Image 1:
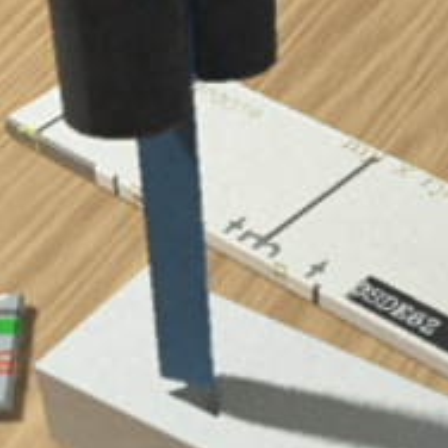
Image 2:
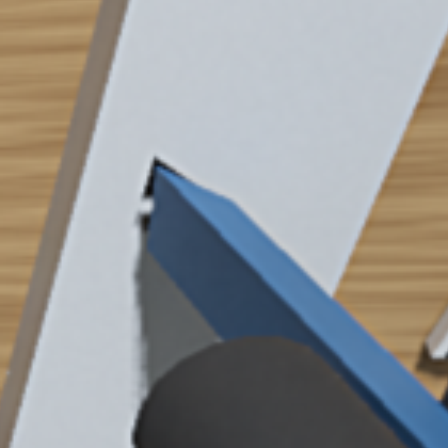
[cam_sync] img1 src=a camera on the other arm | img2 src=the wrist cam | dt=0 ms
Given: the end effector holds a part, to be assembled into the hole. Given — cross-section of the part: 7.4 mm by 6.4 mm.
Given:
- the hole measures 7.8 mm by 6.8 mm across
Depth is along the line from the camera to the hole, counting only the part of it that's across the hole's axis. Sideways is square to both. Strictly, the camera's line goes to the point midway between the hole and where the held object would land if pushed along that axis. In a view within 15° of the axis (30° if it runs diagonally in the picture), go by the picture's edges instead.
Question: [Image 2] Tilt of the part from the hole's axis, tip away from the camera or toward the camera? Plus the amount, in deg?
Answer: Away, 3°
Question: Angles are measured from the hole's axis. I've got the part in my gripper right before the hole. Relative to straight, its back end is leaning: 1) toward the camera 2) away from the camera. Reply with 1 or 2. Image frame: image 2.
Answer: 1
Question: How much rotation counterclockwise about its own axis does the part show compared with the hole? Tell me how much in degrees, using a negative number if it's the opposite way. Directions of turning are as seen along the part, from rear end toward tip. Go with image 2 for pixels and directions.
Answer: 7
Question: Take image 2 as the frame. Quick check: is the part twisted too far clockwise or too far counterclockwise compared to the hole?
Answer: counterclockwise
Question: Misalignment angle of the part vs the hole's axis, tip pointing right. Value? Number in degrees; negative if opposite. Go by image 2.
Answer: -14
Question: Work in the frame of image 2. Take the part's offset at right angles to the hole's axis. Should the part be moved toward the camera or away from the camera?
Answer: away from the camera
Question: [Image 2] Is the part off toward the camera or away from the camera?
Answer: toward the camera
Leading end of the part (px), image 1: (195, 377)
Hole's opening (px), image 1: (202, 394)
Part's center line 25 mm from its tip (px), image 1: (178, 166)
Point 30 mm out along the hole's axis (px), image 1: (181, 176)
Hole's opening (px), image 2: (169, 199)
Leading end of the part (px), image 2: (176, 204)
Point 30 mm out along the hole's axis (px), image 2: (217, 427)
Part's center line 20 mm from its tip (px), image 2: (281, 315)
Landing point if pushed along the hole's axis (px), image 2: (173, 190)
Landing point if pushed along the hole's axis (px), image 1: (197, 391)
